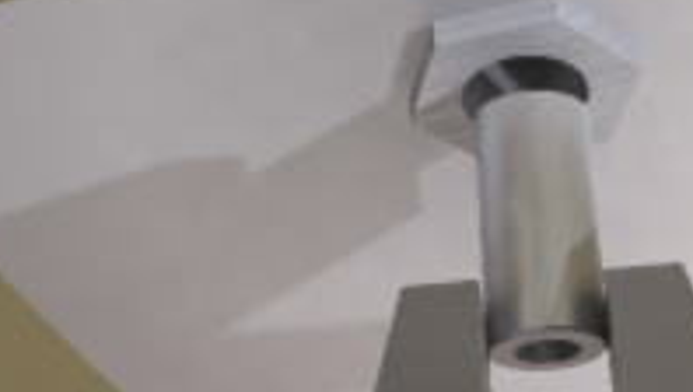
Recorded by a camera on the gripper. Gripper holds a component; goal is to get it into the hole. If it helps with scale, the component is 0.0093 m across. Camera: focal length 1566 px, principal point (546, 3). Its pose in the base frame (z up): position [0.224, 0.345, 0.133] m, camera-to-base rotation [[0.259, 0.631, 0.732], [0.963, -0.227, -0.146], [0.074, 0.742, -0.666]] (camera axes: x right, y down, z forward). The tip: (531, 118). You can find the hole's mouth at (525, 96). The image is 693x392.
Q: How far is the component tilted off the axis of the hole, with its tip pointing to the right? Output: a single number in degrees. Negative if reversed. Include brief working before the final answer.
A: Tip at (531, 118)
10 mm back along its center line: (539, 232)
If it were straight, that would be at (540, 221)
The difference has a component of 1.9 px to the left
At about 12.92 px/mm, that's 1.9 / 12.92 = 0.1 mm
Its back end leans asin(0.1 / 10) = 1° that way, so its tip points to the right
So: 1
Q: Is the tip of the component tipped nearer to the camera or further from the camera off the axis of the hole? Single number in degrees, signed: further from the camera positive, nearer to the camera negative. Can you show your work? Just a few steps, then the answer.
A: Tip at (531, 118)
10 mm back along its center line: (539, 232)
If it were straight, that would be at (540, 221)
The difference has a component of 12.7 px further from the camera
At about 7.24 px/mm, that's 12.7 / 7.24 = 1.8 mm
Its back end leans asin(1.8 / 10) = 10° that way, so its tip points nearer to the camera
So: -10
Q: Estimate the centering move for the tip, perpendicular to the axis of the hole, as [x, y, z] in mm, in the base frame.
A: [0.0, -0.4, 0.0]
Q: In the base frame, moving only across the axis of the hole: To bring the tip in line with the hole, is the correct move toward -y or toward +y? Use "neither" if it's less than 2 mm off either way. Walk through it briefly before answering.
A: Move to the right ≈ -0.4 mm, along [0.22, 0.98, 0.00]
Move further from the camera ≈ 0.1 mm, along [0.98, -0.22, 0.00]
y: -0.4 × 0.98 + 0.1 × -0.22 = -0.4 mm
So: neither
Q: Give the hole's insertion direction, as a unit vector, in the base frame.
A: [0.00, 0.00, -1.00]
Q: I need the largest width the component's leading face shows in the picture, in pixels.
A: 113
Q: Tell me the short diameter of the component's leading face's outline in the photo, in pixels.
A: 53
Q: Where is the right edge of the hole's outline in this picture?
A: (589, 91)
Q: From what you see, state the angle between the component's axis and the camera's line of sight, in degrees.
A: 62
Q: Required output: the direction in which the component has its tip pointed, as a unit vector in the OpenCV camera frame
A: [-0.07, -0.85, 0.53]
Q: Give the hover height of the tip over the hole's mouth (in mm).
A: 2.3
